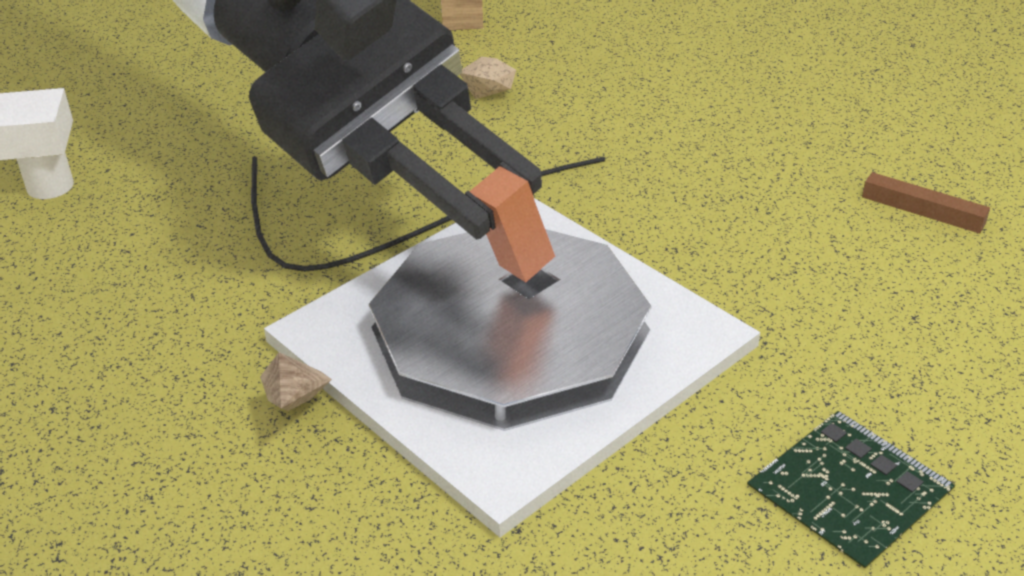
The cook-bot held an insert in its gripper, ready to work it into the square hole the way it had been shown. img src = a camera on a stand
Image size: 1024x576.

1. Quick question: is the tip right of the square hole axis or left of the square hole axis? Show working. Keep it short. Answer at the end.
Tip at x=527, y=261, square hole at x=529, y=279
Gap along the axis ≈ 13.8 mm
Pushed straight in, it lands at x=527, y=282
Its miss has a component of 2.0 px left
Scale that way ≈ 1.94 px/mm
Offset = 2.0 / 1.94 = 1.0 mm
Answer: Left
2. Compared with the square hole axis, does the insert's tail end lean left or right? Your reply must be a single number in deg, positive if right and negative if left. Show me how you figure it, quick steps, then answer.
Tip at x=527, y=261
50 mm back along its center line: x=499, y=189
If it were straight, that would be at x=525, y=179
The difference has a component of 27.0 px left
At about 2.07 px/mm, that's 27.0 / 2.07 = 13.0 mm
Its tail end leans asin(13.0 / 50) = 15° that way, so its tip points right
Answer: -15
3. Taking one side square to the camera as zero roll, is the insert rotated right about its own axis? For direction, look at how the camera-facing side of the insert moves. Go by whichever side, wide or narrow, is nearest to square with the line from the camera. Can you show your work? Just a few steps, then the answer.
Across its tip, its midline runs from x=512, y=273 to x=541, y=248
Square to the camera, that would run from x=507, y=268 to x=546, y=253
So it's rolled about 27° right
Answer: Yes
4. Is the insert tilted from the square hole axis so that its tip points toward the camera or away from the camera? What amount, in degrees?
6° away
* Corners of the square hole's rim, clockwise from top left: x=500, y=279, x=530, y=261, x=558, y=279, x=528, y=298
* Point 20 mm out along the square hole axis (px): x=529, y=248
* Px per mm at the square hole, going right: 1.9
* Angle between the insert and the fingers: 73°
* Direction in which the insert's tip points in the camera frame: [0.28, 0.67, 0.69]
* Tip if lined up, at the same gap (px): x=529, y=258
